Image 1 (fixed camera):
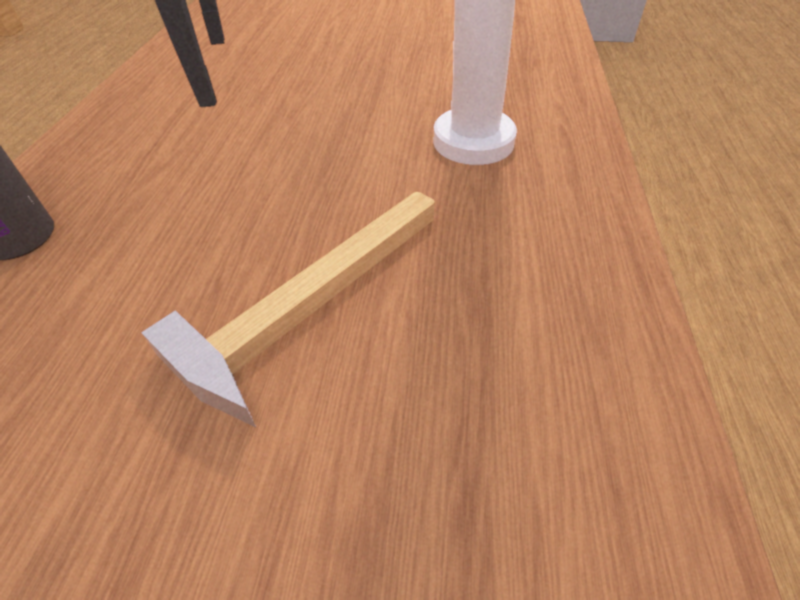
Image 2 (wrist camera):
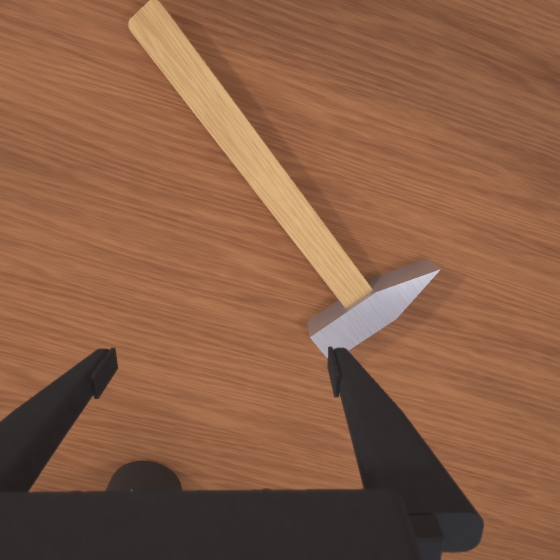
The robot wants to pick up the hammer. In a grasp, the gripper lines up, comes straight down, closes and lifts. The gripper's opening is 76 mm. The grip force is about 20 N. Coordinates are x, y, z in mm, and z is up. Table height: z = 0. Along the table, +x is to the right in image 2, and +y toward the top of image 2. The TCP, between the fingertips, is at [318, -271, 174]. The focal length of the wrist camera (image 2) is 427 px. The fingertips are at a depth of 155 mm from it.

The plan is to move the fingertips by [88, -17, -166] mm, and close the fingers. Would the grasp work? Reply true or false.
false

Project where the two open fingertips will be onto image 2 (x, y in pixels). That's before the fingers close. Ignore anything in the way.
[316, 263] and [417, 263]

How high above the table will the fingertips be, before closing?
8 mm
